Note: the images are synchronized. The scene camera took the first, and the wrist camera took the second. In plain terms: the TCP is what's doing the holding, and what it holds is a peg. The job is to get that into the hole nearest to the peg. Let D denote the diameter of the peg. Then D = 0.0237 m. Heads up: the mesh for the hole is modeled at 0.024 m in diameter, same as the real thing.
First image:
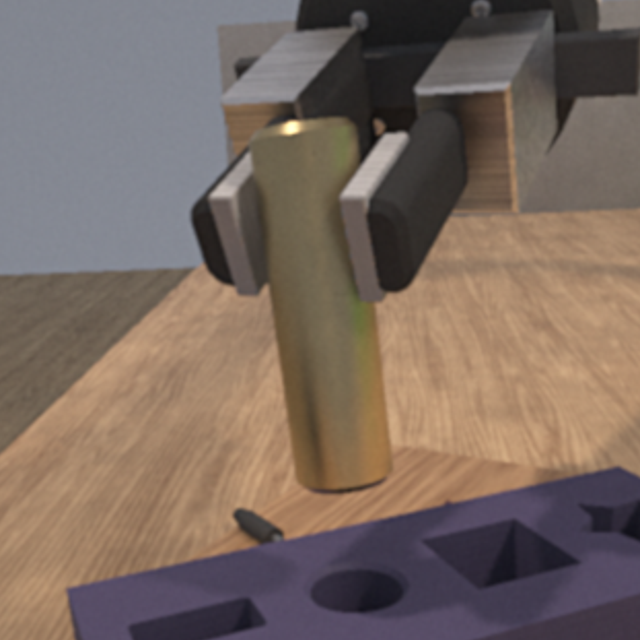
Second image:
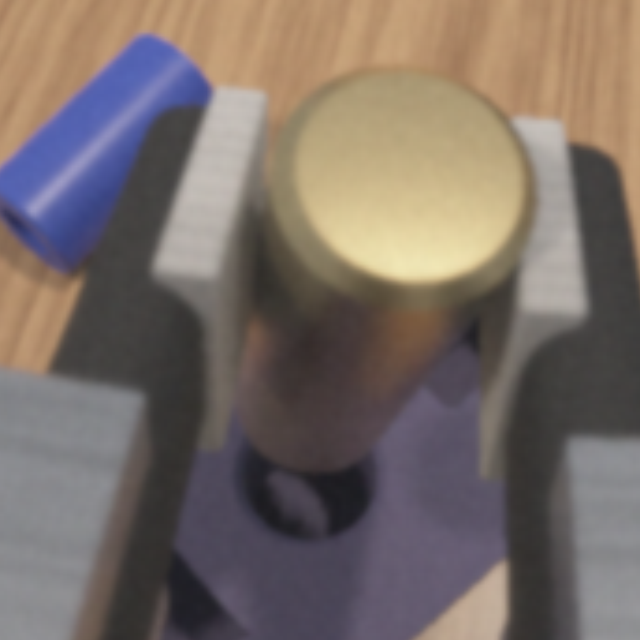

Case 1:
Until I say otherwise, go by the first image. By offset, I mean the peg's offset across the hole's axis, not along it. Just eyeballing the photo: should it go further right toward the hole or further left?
It should go further right.

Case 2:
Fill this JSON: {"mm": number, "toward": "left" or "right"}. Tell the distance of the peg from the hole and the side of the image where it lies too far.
{"mm": 2, "toward": "left"}

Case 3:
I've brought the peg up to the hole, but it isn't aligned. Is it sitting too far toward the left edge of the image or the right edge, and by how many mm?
The left edge, 2 mm

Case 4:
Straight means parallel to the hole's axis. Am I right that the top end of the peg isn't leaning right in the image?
Yes

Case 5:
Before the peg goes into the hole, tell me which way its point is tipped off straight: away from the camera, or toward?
Toward

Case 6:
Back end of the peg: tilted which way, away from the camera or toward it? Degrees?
Away from the camera, 5°

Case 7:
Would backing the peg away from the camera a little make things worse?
No
